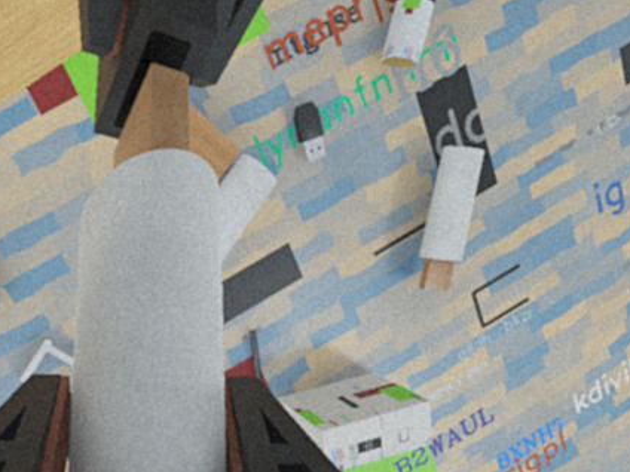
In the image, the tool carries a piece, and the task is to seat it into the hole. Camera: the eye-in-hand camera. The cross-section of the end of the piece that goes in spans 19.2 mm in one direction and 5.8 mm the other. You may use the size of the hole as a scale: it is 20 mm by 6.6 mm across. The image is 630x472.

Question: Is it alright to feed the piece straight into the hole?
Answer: Yes. It's lined up and straight, so guide it straight in.

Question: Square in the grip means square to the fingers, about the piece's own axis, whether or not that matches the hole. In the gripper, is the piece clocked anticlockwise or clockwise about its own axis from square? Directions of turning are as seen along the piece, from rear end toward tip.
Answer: Clockwise
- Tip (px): (148, 113)
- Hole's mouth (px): (149, 87)
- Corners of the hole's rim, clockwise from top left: (151, 29), (193, 43), (147, 135), (112, 126)
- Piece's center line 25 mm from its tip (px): (146, 246)
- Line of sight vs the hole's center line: 42.1 degrees
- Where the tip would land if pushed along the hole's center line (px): (148, 87)
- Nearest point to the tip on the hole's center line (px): (149, 114)
